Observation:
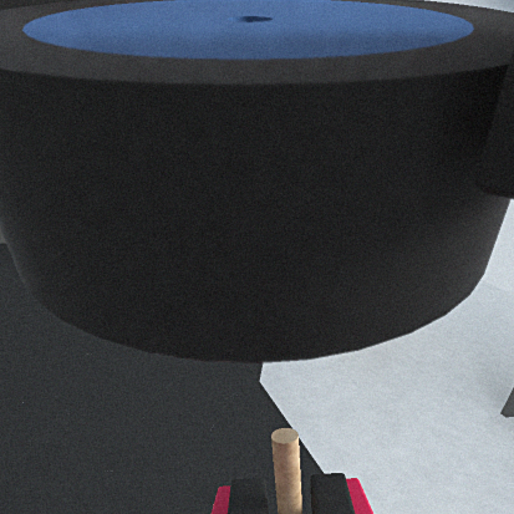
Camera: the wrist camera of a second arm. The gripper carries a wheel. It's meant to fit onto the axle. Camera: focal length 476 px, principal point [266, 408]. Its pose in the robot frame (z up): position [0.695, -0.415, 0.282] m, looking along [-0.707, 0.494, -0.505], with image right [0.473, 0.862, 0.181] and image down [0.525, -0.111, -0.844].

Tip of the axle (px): [284, 435]
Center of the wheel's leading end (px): [254, 226]
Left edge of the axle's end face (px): [271, 436]
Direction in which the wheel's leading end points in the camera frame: [0.00, 0.71, 0.71]
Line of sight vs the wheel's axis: 66°
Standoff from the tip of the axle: 26.3 mm
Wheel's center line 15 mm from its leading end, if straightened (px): [240, 68]
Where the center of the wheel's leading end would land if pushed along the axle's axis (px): [270, 418]
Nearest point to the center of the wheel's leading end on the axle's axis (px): [271, 233]
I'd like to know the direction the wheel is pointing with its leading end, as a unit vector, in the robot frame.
[-0.13, 0.27, -0.95]
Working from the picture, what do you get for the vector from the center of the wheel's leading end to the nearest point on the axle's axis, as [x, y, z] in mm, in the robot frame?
[5.0, -0.6, 0.5]
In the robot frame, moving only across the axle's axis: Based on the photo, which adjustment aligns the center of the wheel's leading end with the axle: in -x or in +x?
+x
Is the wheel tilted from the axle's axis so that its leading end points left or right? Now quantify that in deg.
Left, 4°
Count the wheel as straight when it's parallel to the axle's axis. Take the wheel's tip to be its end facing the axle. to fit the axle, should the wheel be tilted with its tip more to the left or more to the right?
right
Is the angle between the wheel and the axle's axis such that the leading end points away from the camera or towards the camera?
Away
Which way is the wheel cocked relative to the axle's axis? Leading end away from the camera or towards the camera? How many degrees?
Away, 14°
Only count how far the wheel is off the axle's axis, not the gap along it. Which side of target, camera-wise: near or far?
Far.
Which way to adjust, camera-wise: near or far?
Near.
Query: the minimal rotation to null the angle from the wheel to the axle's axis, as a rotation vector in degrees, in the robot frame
[-3, -14, -4]
